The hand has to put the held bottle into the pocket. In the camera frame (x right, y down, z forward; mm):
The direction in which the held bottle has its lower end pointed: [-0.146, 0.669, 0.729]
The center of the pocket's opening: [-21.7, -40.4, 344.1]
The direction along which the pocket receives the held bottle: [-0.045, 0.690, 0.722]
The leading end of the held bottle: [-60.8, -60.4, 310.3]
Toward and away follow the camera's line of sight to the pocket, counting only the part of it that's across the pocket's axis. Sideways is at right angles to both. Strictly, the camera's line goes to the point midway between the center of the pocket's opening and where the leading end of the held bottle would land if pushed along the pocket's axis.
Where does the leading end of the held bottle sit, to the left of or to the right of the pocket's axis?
left

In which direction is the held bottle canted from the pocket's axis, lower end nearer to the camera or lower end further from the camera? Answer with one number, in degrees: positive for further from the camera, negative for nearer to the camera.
2

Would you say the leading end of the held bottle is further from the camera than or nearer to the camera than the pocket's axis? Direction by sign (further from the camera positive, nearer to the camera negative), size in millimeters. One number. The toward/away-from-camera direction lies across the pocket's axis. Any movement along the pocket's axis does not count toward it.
-3.9

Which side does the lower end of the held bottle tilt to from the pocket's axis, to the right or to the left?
left
